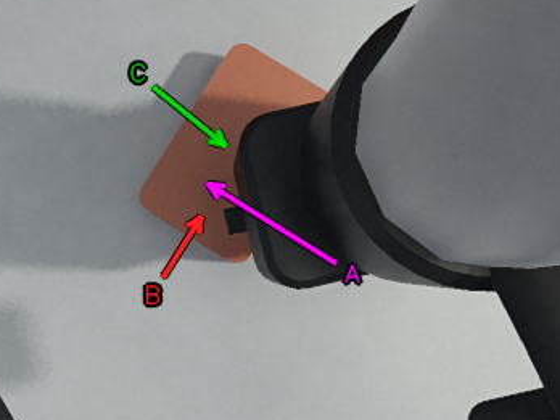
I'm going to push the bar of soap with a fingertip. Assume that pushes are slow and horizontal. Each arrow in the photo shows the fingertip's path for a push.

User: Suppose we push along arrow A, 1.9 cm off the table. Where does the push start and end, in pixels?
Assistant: From (334, 262) to (209, 184)

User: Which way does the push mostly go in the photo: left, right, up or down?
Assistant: left

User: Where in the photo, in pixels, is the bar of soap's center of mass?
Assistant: (238, 155)

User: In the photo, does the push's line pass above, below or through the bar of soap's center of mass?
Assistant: Below it

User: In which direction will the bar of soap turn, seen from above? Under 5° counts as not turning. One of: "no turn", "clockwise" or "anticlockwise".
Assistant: clockwise
